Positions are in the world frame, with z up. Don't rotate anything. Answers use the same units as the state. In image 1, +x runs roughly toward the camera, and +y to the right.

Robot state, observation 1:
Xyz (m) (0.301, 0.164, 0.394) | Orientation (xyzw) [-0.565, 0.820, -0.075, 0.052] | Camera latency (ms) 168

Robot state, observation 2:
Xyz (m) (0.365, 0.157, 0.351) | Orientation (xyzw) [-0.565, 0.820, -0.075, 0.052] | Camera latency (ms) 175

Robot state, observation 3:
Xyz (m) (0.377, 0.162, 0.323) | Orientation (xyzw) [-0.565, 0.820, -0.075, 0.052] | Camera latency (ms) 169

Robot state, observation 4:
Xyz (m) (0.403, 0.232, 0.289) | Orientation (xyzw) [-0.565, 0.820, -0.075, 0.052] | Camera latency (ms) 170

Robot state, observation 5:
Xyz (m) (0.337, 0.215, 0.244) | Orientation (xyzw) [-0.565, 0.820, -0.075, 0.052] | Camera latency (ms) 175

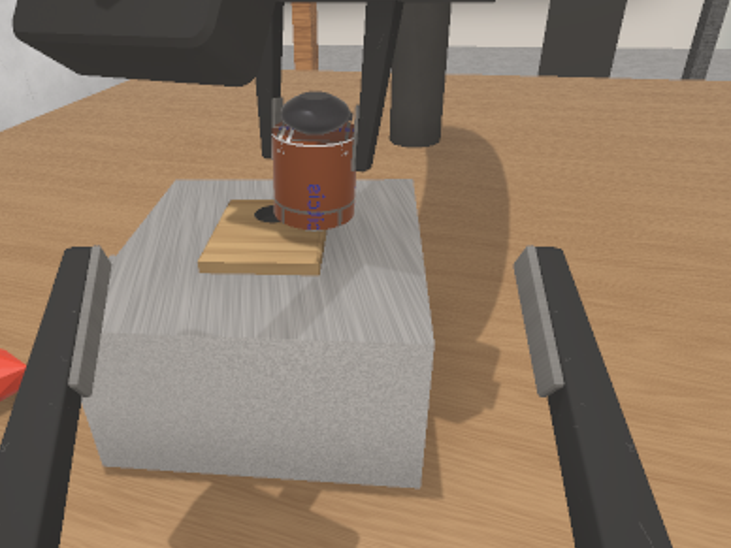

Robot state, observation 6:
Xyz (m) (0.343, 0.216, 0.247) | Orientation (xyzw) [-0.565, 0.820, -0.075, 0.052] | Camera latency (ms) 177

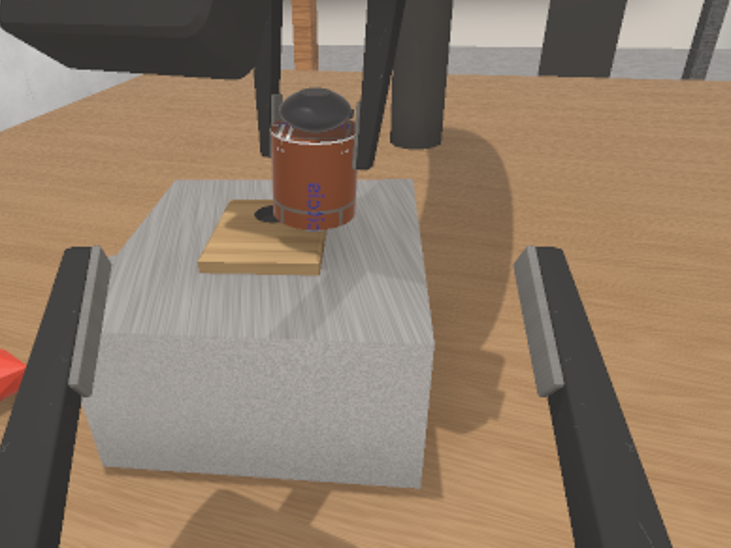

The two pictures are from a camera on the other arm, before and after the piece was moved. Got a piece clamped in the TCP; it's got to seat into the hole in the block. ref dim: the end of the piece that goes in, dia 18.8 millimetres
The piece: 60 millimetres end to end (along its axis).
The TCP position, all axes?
(0.343, 0.216, 0.247)
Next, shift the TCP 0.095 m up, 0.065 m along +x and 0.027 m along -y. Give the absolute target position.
(0.408, 0.189, 0.342)
